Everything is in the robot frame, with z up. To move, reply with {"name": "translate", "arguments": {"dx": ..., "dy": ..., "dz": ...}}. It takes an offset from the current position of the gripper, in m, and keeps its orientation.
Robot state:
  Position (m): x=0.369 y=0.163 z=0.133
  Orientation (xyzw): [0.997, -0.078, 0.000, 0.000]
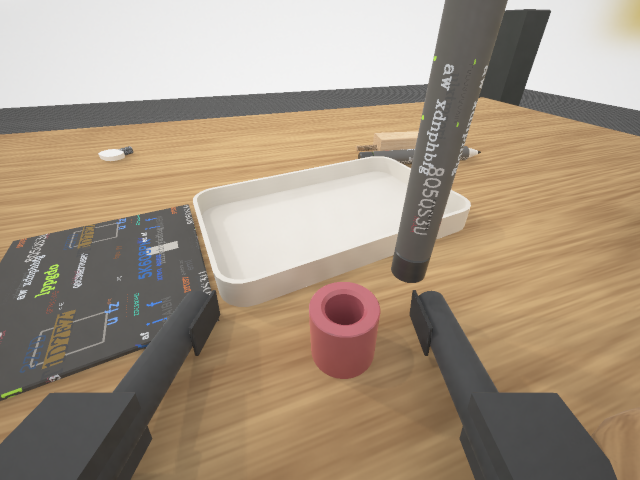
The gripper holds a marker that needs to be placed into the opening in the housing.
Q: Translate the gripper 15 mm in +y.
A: {"name": "translate", "arguments": {"dx": 0.000, "dy": 0.015, "dz": 0.000}}
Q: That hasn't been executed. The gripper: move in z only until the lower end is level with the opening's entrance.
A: {"name": "translate", "arguments": {"dx": 0.000, "dy": 0.000, "dz": 0.000}}
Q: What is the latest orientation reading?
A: [0.997, -0.078, 0.000, 0.000]
